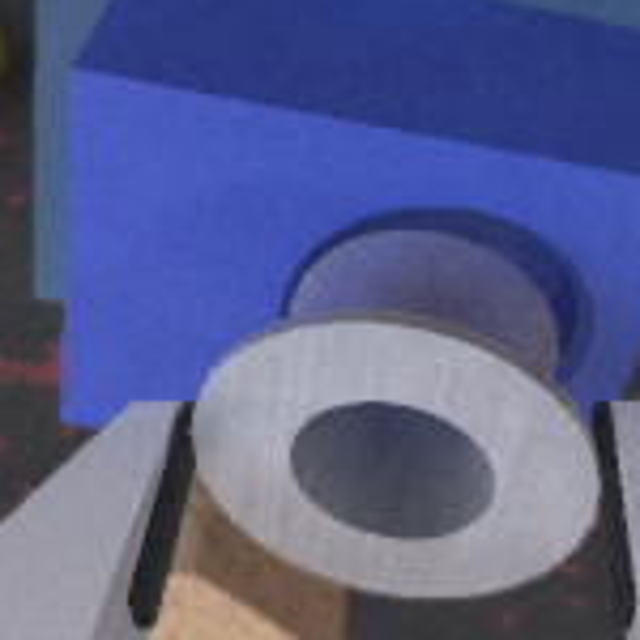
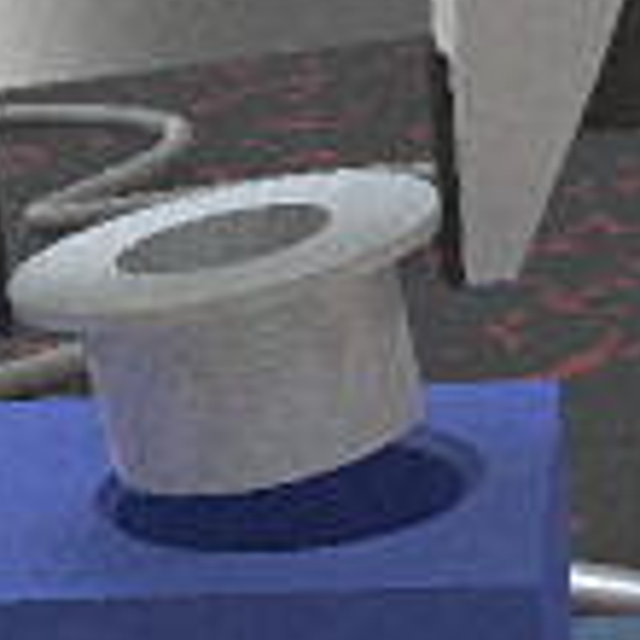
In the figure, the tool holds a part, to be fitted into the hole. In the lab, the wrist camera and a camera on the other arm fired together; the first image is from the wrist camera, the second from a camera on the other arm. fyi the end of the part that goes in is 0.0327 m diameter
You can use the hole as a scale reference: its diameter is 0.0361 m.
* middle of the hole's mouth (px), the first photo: (437, 327)
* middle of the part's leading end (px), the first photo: (424, 333)
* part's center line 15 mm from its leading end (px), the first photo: (402, 429)
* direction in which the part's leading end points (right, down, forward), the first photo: [0.13, -0.55, 0.82]
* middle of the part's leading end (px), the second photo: (269, 432)
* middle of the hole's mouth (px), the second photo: (290, 479)
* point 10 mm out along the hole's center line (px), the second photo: (281, 387)
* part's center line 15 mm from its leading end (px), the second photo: (237, 295)
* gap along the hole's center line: 4.2 mm
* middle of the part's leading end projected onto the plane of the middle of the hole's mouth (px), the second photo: (273, 470)
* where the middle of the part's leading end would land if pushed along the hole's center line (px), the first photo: (425, 309)

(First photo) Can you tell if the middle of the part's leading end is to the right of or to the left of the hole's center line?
left

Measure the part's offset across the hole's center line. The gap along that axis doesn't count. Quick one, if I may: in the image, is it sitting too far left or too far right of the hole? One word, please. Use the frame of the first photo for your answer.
left

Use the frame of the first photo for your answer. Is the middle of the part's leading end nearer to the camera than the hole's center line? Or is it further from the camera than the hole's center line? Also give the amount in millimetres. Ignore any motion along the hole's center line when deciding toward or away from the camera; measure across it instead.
3.2 mm nearer
